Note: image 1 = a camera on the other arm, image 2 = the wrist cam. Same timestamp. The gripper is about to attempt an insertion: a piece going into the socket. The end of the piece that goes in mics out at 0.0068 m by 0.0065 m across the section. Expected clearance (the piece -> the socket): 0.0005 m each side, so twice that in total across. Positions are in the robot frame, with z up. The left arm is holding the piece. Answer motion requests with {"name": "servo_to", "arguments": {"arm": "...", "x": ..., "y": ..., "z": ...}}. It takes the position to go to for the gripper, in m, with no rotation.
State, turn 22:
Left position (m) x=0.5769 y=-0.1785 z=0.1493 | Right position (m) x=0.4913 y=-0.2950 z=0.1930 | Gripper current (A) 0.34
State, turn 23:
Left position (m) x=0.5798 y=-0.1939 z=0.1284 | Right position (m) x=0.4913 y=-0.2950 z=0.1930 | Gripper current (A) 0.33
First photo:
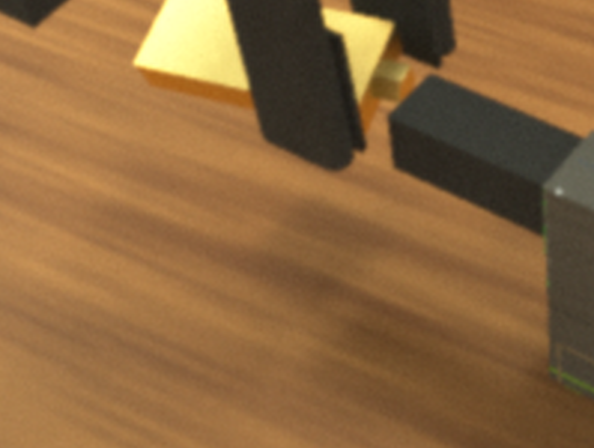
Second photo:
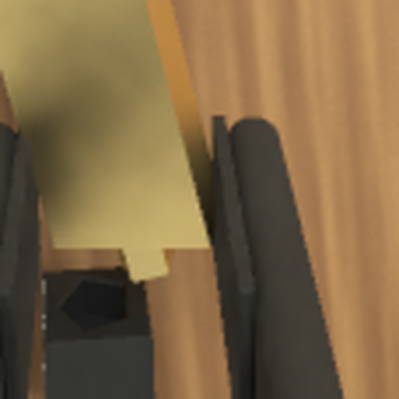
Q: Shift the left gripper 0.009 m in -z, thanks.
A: {"name": "servo_to", "arguments": {"arm": "left", "x": 0.5798, "y": -0.1939, "z": 0.1194}}
